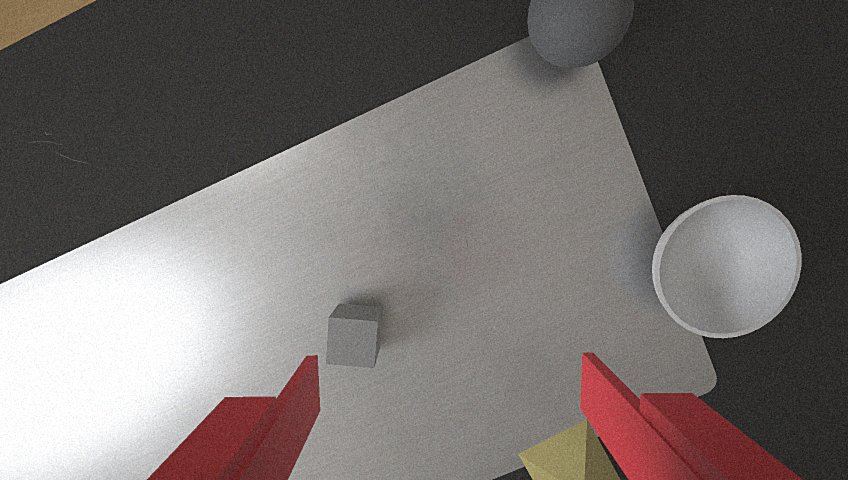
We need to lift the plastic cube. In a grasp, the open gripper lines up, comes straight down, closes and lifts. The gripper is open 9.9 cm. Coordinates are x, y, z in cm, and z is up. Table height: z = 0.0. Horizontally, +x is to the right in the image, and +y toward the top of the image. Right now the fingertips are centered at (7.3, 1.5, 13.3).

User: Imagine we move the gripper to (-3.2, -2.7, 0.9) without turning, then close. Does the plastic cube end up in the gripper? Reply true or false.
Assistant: false

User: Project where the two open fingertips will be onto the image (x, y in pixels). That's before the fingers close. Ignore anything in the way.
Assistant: (214, 354) and (358, 353)
